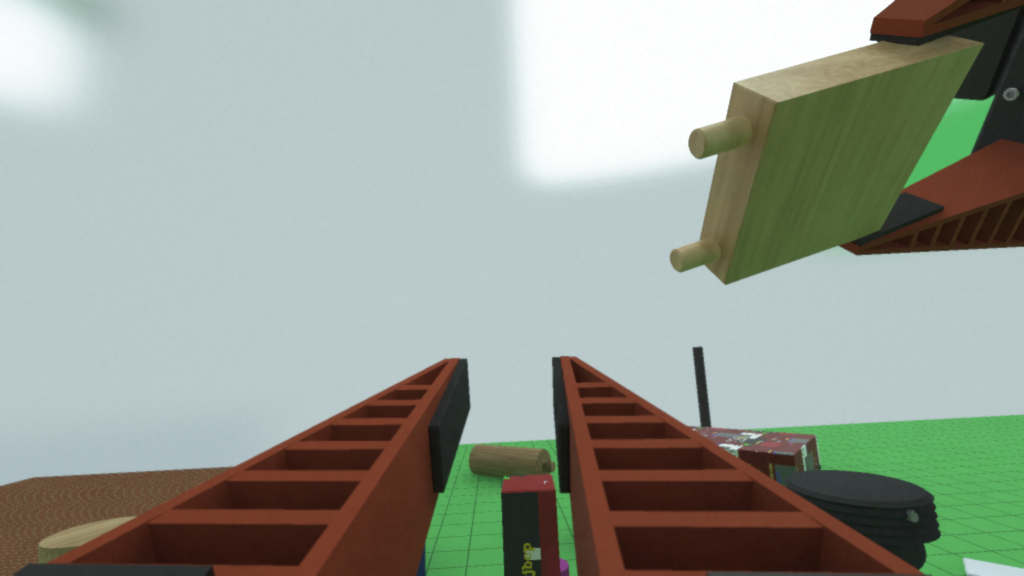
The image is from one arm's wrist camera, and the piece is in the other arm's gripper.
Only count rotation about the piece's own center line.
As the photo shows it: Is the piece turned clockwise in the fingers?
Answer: yes
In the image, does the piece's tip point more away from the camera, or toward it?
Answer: toward
